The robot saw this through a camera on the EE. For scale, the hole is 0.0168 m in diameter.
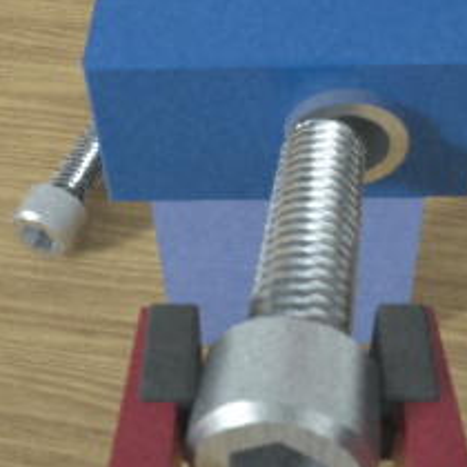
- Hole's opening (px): (346, 146)
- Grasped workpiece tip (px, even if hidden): (323, 150)
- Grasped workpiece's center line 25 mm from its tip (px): (310, 245)
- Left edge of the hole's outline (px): (302, 149)
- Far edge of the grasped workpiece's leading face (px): (325, 181)
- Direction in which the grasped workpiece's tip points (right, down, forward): [0.14, -0.52, 0.84]
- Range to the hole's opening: 17.6 cm
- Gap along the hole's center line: 3 mm
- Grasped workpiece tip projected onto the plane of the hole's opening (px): (323, 139)
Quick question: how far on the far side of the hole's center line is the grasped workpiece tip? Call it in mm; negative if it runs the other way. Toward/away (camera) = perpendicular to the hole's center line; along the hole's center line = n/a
-2
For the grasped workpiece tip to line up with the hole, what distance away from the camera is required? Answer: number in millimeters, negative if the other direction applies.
2
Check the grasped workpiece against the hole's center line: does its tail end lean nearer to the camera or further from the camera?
Nearer
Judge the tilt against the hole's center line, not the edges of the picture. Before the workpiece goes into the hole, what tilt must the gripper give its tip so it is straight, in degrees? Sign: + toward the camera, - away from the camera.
+10°
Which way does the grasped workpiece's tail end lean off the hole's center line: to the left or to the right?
Left
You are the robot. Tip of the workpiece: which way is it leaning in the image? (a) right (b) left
a
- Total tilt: 13°
